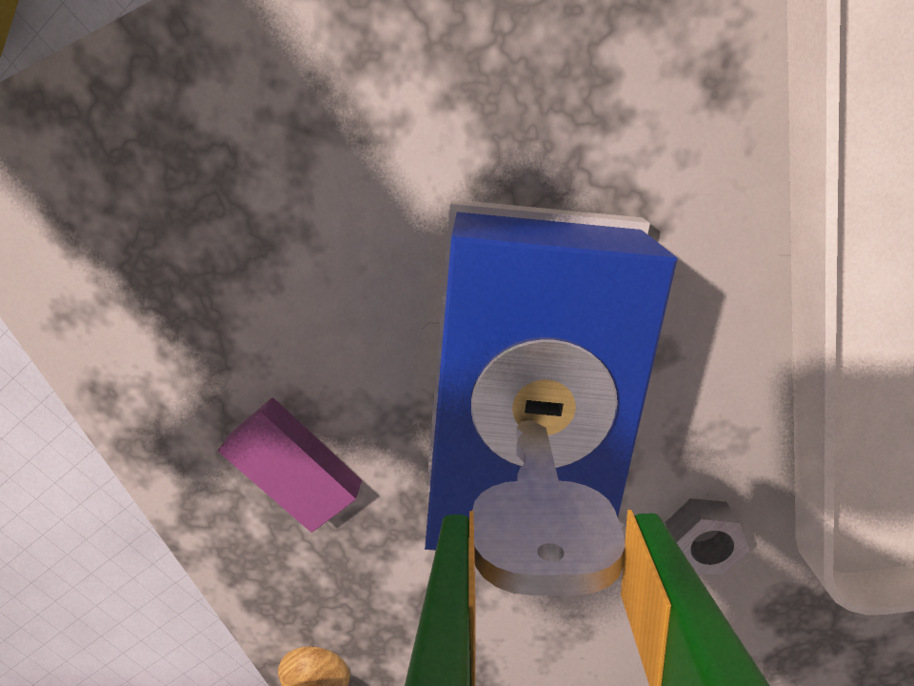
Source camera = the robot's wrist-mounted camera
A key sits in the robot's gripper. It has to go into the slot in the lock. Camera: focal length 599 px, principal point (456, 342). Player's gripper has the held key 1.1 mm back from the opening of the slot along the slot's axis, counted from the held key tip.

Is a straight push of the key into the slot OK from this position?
Not yet. Turn the key 7° clockwise, as seen from its back end. Move the key 4 mm to the right and 3 mm nearer to the camera. Then slide it straight in.
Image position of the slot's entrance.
(543, 408)
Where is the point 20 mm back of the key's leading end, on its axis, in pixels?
(535, 479)
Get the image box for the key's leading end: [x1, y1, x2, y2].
[521, 420, 532, 432]
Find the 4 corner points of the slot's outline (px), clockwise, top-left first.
(526, 399), (563, 403), (561, 416), (524, 412)
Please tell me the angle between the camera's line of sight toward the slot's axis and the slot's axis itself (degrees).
28
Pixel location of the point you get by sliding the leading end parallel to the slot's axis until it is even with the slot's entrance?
(526, 424)
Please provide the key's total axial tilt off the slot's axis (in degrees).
1
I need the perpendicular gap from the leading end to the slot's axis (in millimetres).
5
